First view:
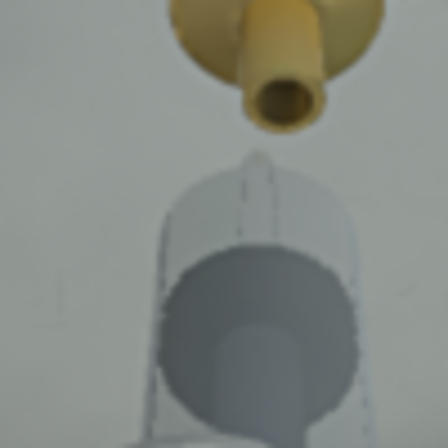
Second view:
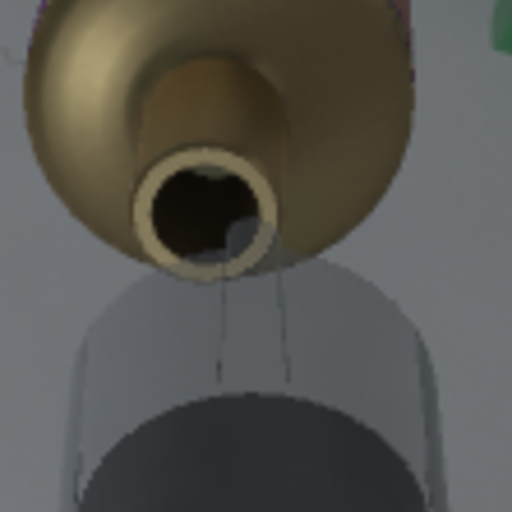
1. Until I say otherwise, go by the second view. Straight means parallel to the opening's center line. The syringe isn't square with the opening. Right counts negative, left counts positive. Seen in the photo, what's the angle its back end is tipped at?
-2°
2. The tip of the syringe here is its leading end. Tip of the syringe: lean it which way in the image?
Right
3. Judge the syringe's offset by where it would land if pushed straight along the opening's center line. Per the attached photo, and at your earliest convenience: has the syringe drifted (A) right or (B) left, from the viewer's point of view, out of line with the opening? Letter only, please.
A
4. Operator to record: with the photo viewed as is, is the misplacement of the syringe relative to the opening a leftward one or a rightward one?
Rightward
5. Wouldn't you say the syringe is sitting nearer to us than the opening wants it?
Yes
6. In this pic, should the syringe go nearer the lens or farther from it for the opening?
Farther
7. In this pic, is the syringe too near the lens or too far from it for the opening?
Too near
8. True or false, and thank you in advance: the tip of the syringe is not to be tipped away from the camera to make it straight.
False
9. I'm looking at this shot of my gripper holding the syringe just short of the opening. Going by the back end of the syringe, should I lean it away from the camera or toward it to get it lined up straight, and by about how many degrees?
Toward the camera, 7°
